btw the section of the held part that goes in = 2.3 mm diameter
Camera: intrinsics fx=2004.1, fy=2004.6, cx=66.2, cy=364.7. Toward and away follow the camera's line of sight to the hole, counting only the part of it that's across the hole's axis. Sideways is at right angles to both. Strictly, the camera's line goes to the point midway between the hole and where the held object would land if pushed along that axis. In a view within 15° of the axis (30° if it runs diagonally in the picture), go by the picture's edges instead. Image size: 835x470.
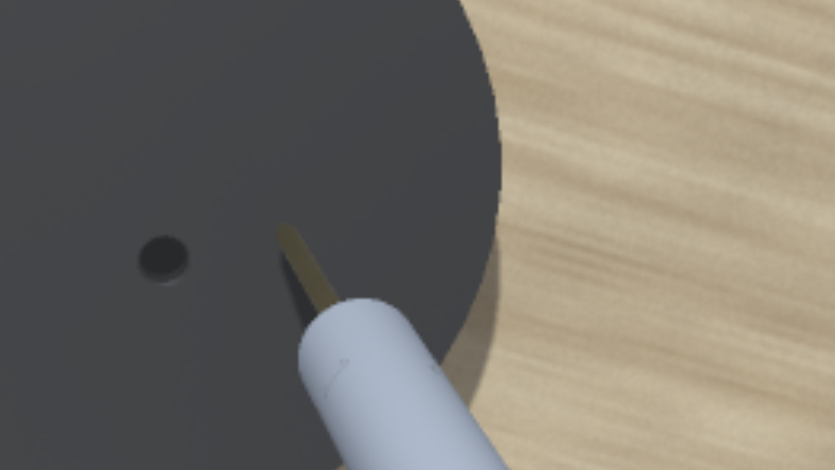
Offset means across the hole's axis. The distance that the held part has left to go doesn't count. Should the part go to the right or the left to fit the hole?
It should go to the left.
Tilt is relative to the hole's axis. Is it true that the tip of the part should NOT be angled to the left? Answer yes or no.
yes
